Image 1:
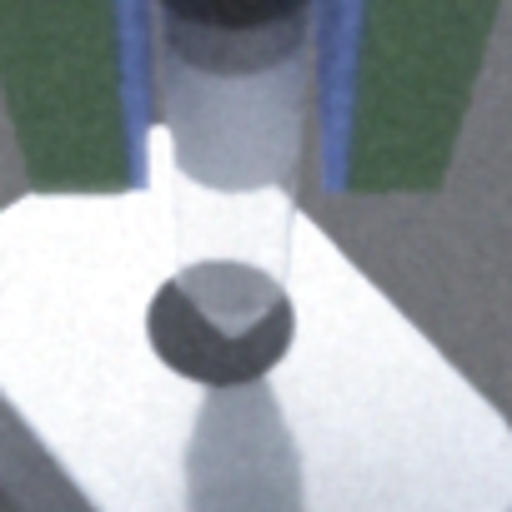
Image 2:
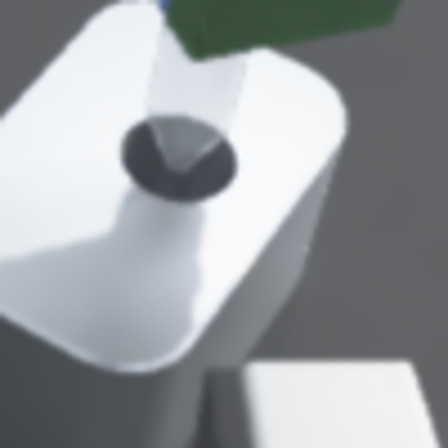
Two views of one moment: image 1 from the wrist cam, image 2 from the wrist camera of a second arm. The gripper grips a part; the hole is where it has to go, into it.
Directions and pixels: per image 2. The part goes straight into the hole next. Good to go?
Yes. It's lined up and straight, so guide it straight in.
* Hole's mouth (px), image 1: [220, 321]
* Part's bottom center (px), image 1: [232, 325]
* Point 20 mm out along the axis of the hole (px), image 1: [219, 163]
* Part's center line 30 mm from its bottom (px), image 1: [234, 68]
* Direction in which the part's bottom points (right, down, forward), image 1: [0.01, 0.43, 0.90]
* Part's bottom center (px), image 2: [177, 164]
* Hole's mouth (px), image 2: [178, 157]
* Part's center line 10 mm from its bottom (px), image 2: [193, 96]
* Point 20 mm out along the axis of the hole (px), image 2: [210, 17]
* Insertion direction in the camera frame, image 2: [-0.06, 0.71, 0.70]
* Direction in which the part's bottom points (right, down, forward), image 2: [-0.06, 0.71, 0.71]
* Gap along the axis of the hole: 0.2 mm
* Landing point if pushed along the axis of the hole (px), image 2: [177, 165]
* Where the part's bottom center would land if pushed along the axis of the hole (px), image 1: [232, 326]
